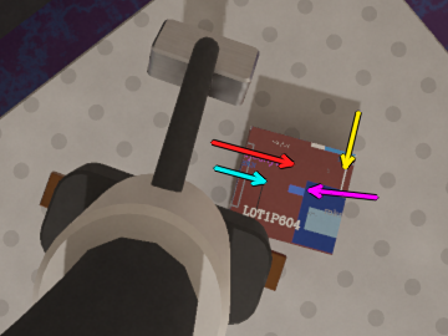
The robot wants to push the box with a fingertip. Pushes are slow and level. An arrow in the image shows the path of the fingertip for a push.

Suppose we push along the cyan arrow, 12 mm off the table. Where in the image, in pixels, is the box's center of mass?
(290, 188)

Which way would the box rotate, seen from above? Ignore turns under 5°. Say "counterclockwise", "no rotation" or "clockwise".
no rotation
